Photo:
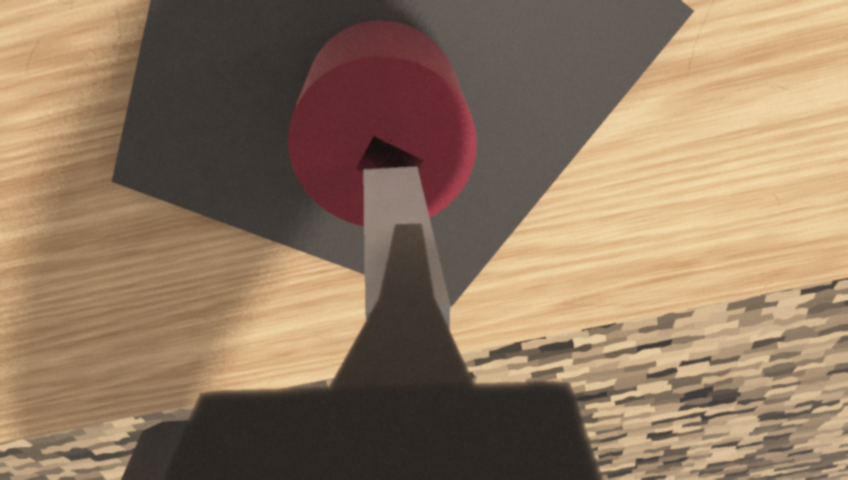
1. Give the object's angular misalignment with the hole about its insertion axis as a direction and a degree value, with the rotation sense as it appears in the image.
anticlockwise 30 deg
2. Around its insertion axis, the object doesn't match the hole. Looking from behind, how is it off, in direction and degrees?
Counter-clockwise by 30°
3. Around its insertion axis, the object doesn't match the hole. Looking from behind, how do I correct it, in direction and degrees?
Clockwise by 30°
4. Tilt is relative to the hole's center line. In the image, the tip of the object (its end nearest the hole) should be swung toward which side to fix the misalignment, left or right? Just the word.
right
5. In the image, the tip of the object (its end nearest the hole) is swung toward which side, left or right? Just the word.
left
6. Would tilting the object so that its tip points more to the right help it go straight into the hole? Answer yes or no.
yes
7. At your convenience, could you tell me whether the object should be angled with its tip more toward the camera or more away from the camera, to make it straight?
Toward
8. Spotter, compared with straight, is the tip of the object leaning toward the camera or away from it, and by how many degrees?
Away from the camera, 4°
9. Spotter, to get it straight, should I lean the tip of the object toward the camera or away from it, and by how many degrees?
Toward the camera, 4°
